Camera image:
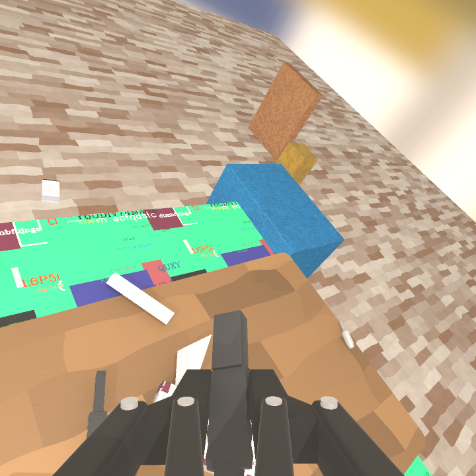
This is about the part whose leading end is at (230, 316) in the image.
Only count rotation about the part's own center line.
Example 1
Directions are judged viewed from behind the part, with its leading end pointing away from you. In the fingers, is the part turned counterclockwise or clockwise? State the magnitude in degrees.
counterclockwise, 22°

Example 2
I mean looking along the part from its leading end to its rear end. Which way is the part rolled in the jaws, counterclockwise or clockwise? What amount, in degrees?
clockwise, 22°
